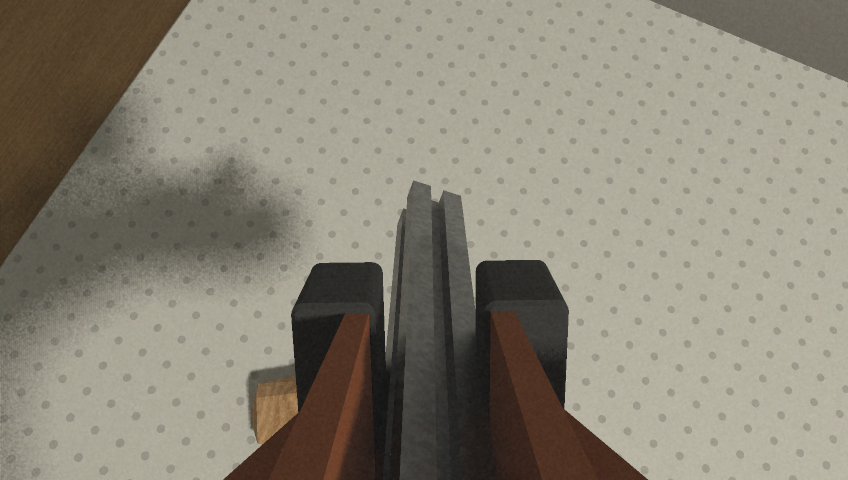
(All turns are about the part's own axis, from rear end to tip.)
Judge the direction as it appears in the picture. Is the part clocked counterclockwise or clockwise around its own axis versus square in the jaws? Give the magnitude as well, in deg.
clockwise, 20 degrees

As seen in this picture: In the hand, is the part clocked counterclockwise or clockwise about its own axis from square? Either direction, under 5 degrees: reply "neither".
clockwise

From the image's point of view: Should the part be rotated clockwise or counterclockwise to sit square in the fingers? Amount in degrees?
counterclockwise, 20 degrees
